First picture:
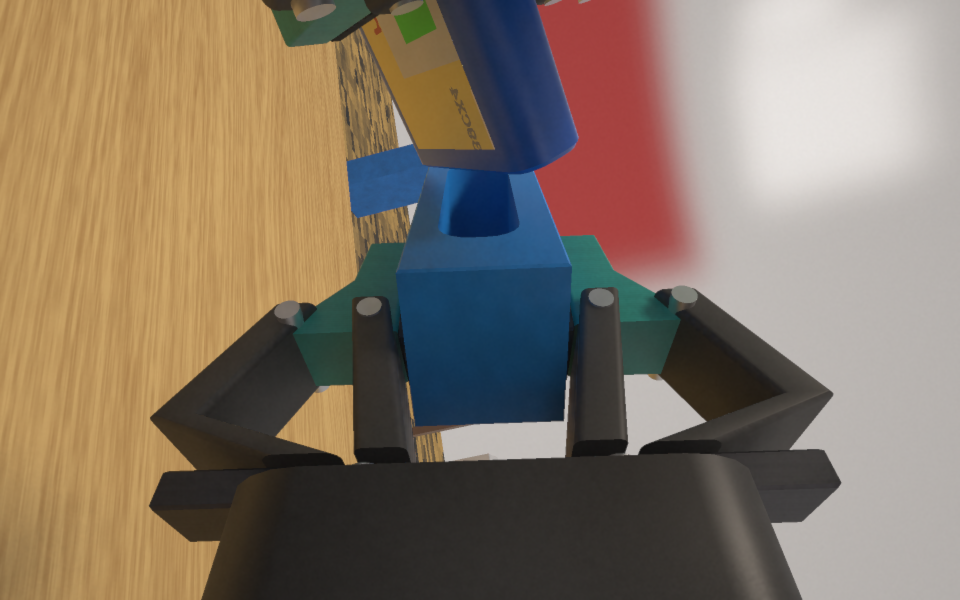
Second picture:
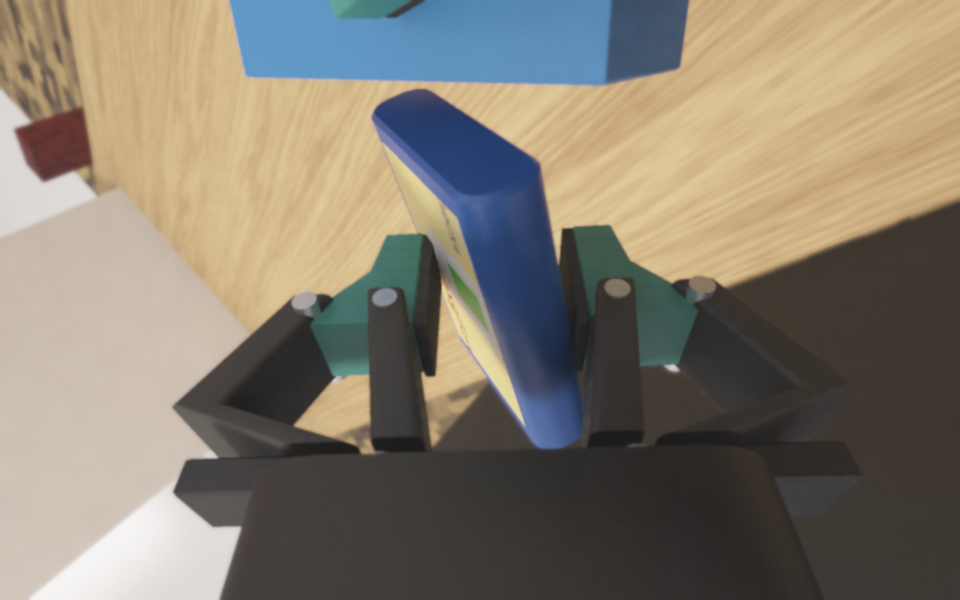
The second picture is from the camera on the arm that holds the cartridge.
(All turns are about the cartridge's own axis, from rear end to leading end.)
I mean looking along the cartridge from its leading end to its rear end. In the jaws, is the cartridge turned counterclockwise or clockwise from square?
counterclockwise
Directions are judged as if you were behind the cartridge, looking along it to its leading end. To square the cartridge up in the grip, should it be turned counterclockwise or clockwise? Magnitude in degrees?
27 deg counterclockwise
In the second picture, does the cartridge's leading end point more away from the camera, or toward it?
toward
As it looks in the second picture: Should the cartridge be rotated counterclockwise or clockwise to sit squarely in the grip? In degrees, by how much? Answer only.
27 deg clockwise
